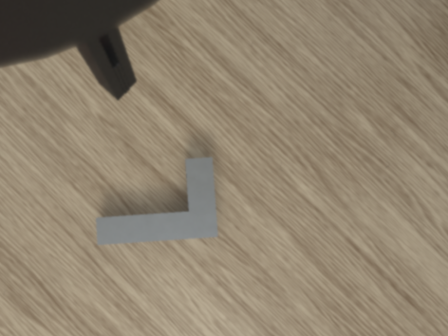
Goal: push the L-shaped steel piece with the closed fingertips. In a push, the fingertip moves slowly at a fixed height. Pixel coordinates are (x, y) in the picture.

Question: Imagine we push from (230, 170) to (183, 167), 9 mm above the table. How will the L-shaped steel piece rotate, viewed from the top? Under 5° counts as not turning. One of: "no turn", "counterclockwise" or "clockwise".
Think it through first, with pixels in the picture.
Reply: In the picture, it goes mostly left.
The center of mass is at (170, 214).
The push's line passes above the center of mass.
Pushing left, above the center of mass, turns it counterclockwise.
Answer: counterclockwise
